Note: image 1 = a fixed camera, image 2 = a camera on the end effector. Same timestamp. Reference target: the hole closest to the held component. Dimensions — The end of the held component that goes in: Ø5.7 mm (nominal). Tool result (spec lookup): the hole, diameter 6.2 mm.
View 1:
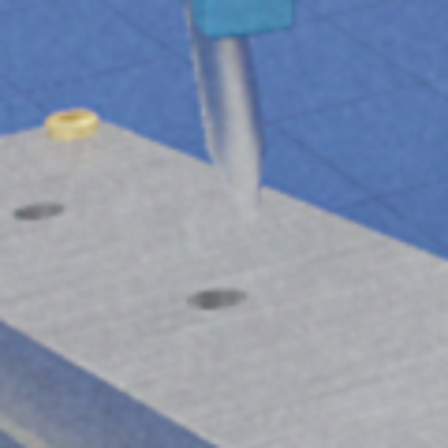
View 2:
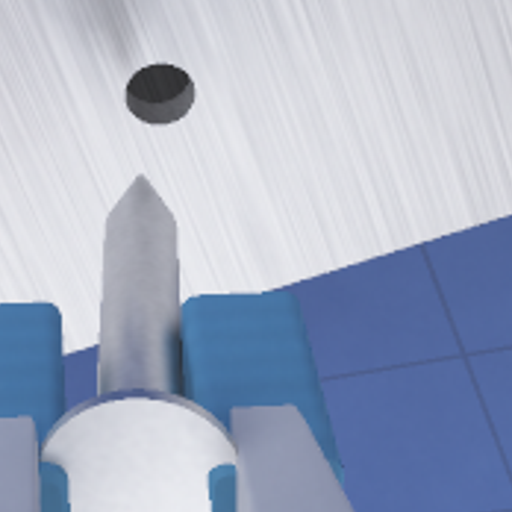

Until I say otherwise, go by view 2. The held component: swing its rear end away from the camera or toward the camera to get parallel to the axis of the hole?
Away
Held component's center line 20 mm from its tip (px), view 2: [140, 308]
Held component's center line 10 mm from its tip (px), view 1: [235, 134]
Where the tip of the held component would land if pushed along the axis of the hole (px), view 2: [134, 131]
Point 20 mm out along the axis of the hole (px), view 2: [181, 226]
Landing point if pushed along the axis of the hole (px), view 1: [256, 300]
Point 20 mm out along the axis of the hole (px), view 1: [201, 106]

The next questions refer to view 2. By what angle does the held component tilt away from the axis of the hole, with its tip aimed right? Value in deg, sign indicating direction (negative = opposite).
3.5

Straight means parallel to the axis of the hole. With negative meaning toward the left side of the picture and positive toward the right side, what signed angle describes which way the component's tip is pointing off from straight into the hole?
+3.5°

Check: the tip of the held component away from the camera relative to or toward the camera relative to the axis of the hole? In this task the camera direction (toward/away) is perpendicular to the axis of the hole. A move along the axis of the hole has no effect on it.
Away

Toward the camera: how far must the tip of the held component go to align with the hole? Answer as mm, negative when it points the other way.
3

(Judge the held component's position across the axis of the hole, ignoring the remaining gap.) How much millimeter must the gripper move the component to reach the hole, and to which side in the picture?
3 mm to the right
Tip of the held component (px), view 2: [141, 178]
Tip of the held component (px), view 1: [250, 227]
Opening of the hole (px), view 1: [216, 298]
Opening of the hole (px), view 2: [160, 94]
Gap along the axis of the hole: 8 mm

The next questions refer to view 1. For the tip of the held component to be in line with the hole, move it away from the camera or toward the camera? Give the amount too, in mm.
2 mm away

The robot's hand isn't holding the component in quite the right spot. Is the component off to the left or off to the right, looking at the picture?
It's off to the right.

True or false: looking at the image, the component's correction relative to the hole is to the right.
False
